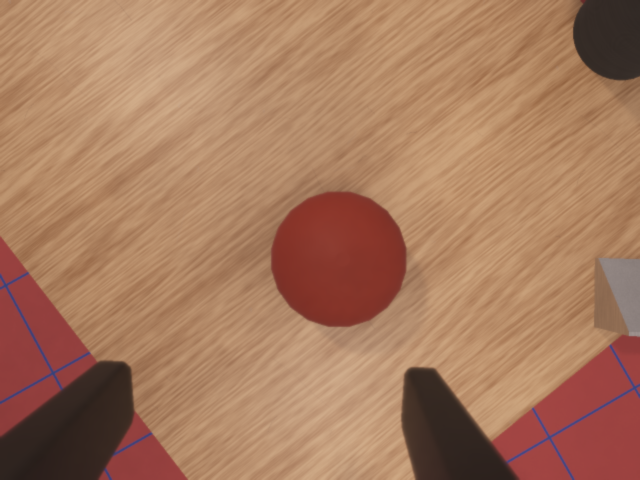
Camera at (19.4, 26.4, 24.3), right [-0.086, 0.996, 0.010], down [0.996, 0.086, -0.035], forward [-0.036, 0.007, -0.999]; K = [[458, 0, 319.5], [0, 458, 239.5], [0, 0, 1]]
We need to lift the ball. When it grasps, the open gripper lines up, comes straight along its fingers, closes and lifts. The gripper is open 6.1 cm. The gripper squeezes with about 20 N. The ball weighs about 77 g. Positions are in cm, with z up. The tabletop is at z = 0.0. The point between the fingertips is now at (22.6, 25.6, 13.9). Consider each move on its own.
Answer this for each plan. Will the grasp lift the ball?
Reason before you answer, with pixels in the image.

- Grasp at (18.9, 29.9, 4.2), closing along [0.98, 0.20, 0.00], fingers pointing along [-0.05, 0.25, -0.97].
Open fingertips: (387, 181) and (404, 319)
Their height above the table: 4.2 cm
Way in: clear.
The fingers overlap it by 2.1 cm from their tips.
They meet a corner or a slope.
That's too steep for friction to hold.
Answer: No

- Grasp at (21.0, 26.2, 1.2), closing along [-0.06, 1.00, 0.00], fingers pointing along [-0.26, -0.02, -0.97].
Open fingertips: (247, 284) and (368, 287)
Their height above the table: 1.2 cm
Way in: a finger hits the ball at (378, 303).
Answer: No
